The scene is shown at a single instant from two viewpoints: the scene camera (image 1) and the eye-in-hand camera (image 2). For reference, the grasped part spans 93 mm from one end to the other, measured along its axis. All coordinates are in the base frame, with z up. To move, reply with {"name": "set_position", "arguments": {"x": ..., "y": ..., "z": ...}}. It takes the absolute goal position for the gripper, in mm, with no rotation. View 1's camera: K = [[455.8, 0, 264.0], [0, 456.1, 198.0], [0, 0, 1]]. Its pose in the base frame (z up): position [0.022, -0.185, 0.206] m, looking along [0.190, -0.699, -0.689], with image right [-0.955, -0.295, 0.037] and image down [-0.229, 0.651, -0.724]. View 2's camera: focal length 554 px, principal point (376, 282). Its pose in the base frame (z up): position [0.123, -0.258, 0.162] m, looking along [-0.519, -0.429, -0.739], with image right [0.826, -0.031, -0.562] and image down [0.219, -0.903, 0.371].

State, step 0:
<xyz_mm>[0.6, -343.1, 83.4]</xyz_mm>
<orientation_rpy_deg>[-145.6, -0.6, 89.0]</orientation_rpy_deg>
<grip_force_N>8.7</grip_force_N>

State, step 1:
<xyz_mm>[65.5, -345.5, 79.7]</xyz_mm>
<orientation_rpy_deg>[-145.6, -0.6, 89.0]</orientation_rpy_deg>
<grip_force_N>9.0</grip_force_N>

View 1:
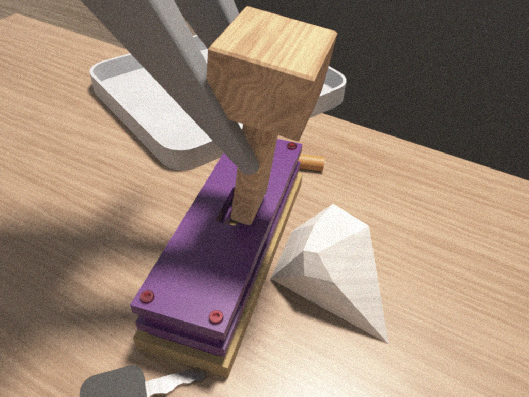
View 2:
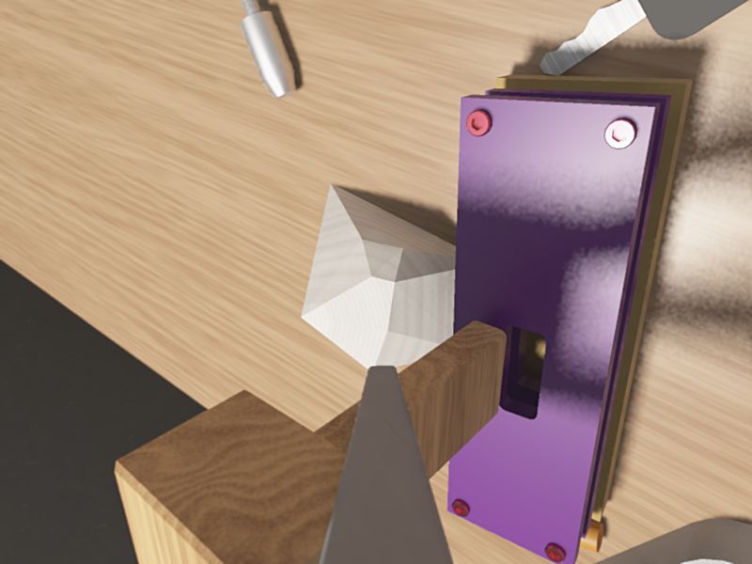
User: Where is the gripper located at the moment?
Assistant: [65.5, -345.5, 79.7]
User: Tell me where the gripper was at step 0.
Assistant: [0.6, -343.1, 83.4]
